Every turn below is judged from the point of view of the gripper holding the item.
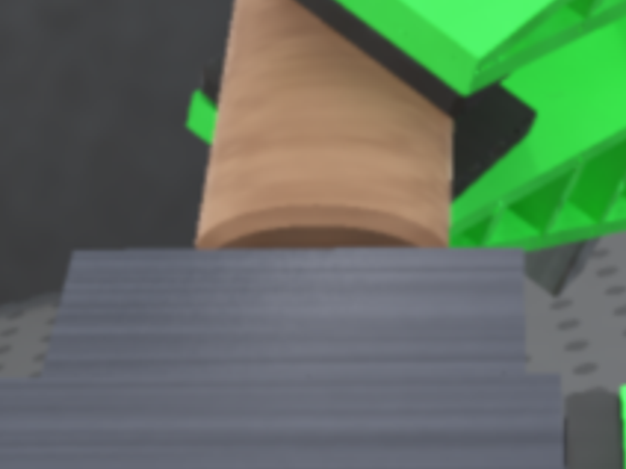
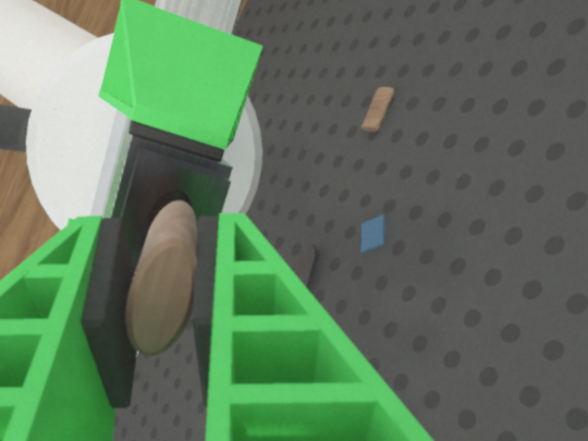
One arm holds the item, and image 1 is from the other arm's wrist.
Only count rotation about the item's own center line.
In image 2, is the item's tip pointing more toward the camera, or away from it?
away

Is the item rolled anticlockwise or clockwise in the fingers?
clockwise
